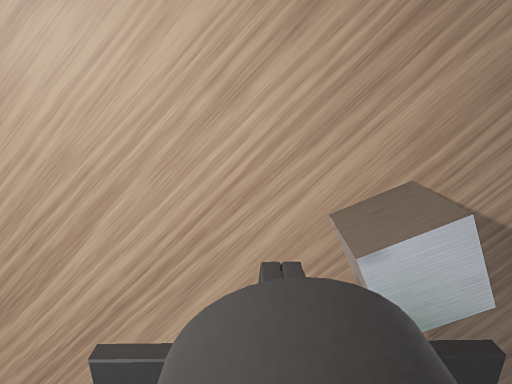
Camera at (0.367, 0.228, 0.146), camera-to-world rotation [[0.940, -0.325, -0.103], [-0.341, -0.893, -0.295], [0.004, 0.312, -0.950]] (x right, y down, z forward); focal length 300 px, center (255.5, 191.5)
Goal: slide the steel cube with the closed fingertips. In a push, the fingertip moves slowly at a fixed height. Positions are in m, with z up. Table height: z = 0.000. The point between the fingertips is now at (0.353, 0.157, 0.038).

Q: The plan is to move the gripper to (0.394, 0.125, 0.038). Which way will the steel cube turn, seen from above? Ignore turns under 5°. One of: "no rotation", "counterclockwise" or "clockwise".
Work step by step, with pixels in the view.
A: The push goes from (280, 275) to (392, 305).
In the view, it goes mostly right.
The center of mass is at (401, 255). Projected to the push's height, it's at (418, 273).
The push's line passes below the center of mass.
Pushing right, below the center of mass, turns it counterclockwise.
Answer: counterclockwise

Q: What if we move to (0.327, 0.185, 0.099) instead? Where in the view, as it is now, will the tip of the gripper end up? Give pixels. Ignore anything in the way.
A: (145, 370)

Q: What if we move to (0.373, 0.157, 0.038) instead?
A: (327, 260)
